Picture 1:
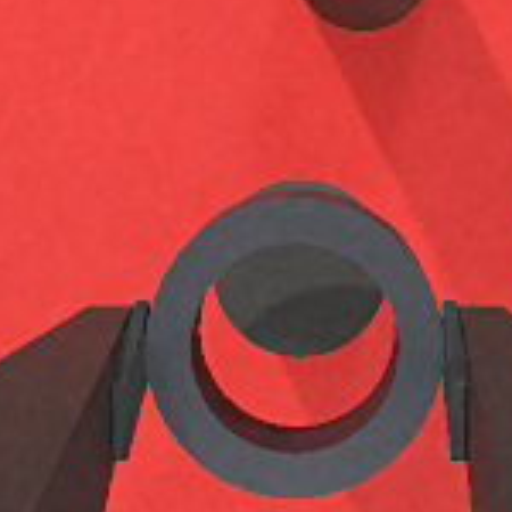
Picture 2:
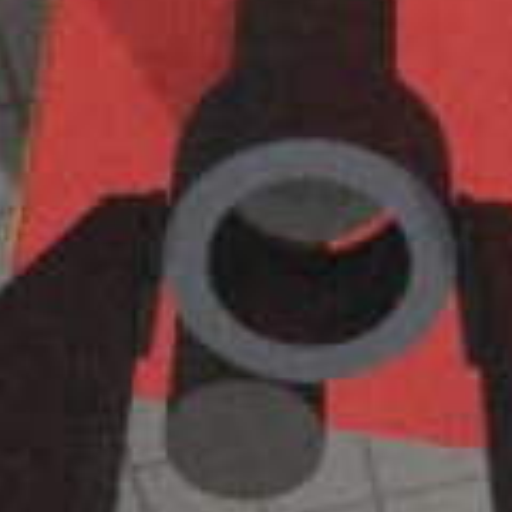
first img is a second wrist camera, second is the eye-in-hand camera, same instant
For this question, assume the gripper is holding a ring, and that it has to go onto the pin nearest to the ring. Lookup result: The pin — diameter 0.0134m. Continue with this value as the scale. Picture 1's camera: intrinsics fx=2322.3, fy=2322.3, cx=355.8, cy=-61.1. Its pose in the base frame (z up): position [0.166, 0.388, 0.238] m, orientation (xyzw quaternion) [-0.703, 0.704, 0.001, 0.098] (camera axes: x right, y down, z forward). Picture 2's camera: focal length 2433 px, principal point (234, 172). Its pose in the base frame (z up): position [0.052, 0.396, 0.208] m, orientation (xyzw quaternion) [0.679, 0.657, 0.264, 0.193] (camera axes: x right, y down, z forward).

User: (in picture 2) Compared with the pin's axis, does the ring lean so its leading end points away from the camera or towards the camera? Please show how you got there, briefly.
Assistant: If it were straight, the ring would be seen about 36° from end-on
It's seen about 33° from end-on
Its tail end leans 36 - 33 = 3° towards the camera, so its leading end points away from the camera
=> Away

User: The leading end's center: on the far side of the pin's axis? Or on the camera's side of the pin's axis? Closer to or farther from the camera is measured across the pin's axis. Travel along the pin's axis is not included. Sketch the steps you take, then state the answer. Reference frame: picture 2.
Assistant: Leading end at (312, 170), pin at (311, 171)
Gap along the axis ≈ 5.6 mm
Pushed straight on, it lands at (313, 126)
Its miss has a component of 45.7 px towards the camera
Scale that way ≈ 10.91 px/mm
Offset = 45.7 / 10.91 = 4.2 mm
=> Camera's side

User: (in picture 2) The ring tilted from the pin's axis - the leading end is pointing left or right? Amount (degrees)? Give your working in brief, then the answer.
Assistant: Leading end at (312, 170)
10 mm back along its center line: (309, 250)
If it were straight, that would be at (309, 256)
The difference has a component of 0.5 px left
At about 14.43 px/mm, that's 0.5 / 14.43 = 0.0 mm
Its tail end leans asin(0.0 / 10) = 0° that way
=> 0°
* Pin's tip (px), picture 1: (300, 267)
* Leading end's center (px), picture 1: (297, 328)
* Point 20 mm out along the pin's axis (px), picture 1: (295, 276)
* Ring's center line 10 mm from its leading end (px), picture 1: (295, 344)
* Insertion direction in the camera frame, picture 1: [-0.01, 0.11, 0.99]
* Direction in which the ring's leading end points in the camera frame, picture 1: [-0.01, 0.06, 1.00]
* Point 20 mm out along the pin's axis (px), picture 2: (305, 344)
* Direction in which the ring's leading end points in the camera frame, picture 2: [0.05, -0.55, 0.84]
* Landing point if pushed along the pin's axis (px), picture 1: (298, 324)

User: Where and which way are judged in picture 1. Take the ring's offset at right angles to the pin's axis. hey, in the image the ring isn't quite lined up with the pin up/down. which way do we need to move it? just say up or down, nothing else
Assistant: up

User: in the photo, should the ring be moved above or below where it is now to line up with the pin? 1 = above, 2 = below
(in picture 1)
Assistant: 1

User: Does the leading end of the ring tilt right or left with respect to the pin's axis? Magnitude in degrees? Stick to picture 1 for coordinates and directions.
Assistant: 0°
